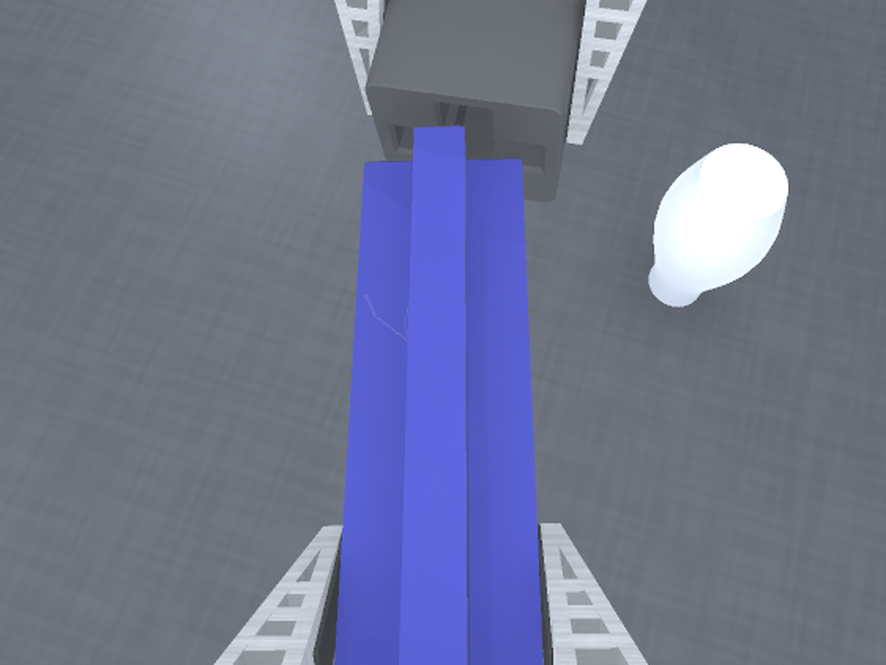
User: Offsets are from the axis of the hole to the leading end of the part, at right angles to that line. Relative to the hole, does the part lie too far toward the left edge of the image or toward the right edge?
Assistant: It lies too far toward the left edge.

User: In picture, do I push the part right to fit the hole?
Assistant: Yes

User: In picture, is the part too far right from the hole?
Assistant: No

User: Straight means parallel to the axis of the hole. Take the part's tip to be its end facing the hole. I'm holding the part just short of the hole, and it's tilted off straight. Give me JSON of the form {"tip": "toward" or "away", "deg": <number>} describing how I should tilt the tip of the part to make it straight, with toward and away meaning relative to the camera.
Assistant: {"tip": "toward", "deg": 7}

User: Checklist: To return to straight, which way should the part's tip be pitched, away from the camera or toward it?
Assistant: The tip should be pitched 7° toward the camera.

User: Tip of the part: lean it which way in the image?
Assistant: Right

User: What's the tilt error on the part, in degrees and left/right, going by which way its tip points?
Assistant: 11° left

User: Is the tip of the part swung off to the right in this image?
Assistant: No.

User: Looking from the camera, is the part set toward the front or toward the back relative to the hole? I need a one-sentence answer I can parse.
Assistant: It is set toward the front.

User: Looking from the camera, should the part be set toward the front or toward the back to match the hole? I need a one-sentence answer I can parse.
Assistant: It should be set toward the back.

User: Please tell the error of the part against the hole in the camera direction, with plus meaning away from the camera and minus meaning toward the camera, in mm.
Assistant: -6.1 mm
